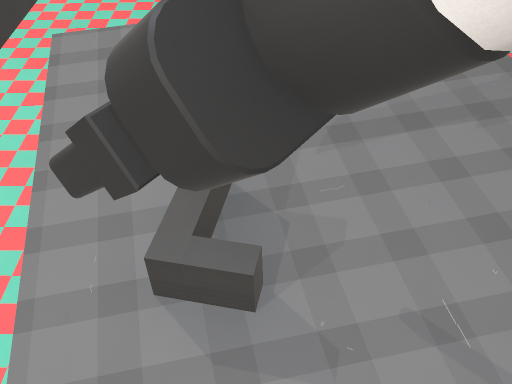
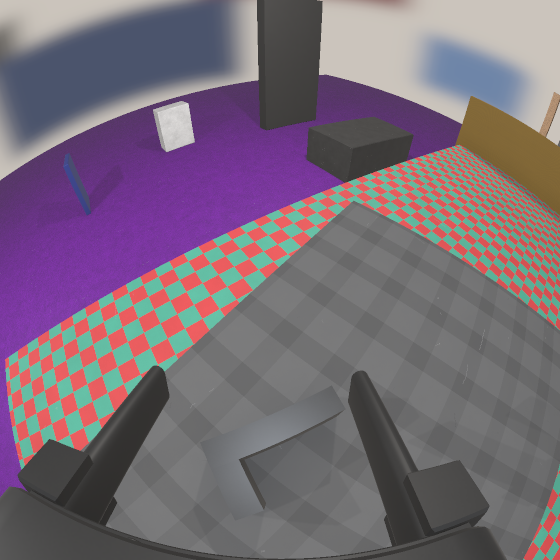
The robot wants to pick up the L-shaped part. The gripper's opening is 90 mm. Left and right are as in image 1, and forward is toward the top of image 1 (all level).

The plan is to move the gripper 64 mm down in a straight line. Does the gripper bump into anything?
Yes
